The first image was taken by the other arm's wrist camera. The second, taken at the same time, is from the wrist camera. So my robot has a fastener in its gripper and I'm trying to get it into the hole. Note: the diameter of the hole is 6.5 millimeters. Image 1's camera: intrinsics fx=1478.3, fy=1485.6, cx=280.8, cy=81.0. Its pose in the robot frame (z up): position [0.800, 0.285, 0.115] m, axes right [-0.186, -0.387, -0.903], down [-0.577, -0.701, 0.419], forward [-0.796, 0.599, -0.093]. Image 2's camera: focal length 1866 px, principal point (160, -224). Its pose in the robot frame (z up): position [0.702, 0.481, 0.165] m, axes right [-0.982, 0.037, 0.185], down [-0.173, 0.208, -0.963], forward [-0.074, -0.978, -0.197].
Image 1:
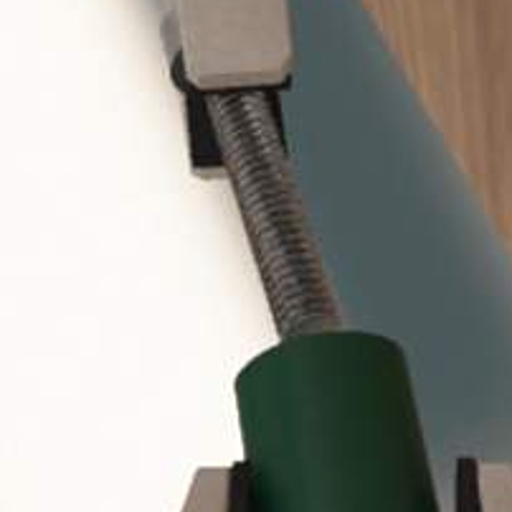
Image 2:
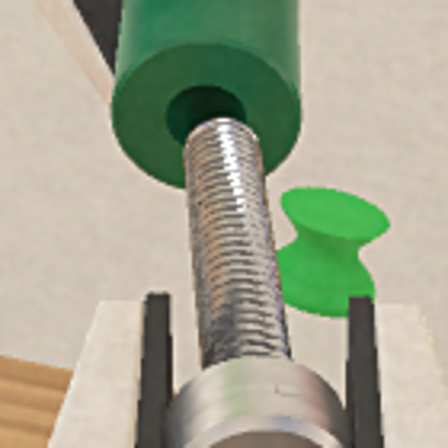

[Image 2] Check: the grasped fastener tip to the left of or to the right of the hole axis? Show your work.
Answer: Tip at (221, 149), hole at (205, 118)
Gap along the axis ≈ 3.9 mm
Pushed straight in, it lands at (222, 119)
Its miss has a component of 16.7 px right
Scale that way ≈ 12.68 px/mm
Offset = 16.7 / 12.68 = 1.3 mm
Final answer: right

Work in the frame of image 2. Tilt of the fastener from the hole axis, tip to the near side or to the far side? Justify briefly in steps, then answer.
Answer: If it were straight, the fastener would be seen about 37° from end-on
It's seen about 31° from end-on
Its back end leans 37 - 31 = 6° to the near side, so its tip points to the far side
Final answer: far side
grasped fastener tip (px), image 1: (311, 335)
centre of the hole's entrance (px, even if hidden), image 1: (318, 369)
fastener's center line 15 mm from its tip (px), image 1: (268, 201)
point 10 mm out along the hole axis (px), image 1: (300, 267)
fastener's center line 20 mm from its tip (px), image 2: (240, 306)
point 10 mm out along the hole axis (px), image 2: (202, 199)
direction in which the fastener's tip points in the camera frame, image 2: [-0.03, -0.34, 0.94]
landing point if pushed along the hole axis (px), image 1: (318, 375)

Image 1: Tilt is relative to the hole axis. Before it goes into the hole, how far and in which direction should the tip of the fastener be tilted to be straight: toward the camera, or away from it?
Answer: 4° away from the camera
